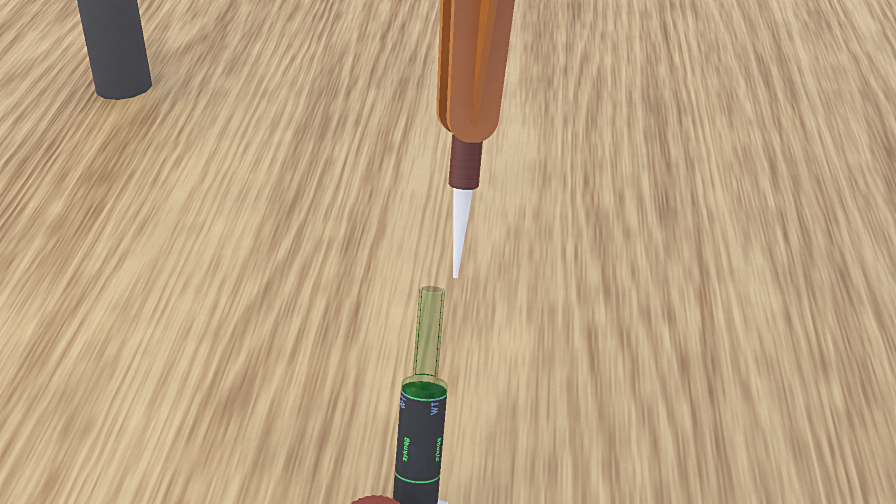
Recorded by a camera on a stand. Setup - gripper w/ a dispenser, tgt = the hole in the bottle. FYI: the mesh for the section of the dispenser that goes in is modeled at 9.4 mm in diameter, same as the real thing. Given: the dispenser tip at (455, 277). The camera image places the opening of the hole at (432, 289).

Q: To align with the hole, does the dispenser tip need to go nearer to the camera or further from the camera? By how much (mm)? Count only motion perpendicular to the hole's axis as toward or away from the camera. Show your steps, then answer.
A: Tip at (455, 277), hole at (432, 289)
Gap along the axis ≈ 6.7 mm
Pushed straight in, it lands at (454, 290)
Its miss has a component of 0.5 px further from the camera
Scale that way ≈ 0.63 px/mm
Offset = 0.5 / 0.63 = 0.8 mm
=> nearer, 0.8 mm
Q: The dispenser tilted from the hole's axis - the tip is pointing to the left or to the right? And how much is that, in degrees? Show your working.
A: Tip at (455, 277)
50 mm back along its center line: (464, 175)
If it were straight, that would be at (464, 175)
The difference has a component of 0.0 px to the left
At about 2.13 px/mm, that's 0.0 / 2.13 = 0.0 mm
Its back end leans asin(0.0 / 50) = 0° that way
=> 0°
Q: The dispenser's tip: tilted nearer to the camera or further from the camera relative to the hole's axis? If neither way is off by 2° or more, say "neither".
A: neither
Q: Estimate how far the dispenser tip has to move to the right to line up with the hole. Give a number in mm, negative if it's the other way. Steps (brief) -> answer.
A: Tip at (455, 277), hole at (432, 289)
Gap along the axis ≈ 6.7 mm
Pushed straight in, it lands at (454, 290)
Its miss has a component of 22.3 px to the right
Scale that way ≈ 2.08 px/mm
Offset = 22.3 / 2.08 = 10.7 mm
=> -10.7
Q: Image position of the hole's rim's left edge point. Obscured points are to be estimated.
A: (421, 288)
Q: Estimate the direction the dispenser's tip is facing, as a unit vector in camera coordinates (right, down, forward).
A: [-0.08, 0.96, 0.27]
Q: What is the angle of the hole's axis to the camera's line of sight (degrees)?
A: 72°
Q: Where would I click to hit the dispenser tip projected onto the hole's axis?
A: (433, 275)
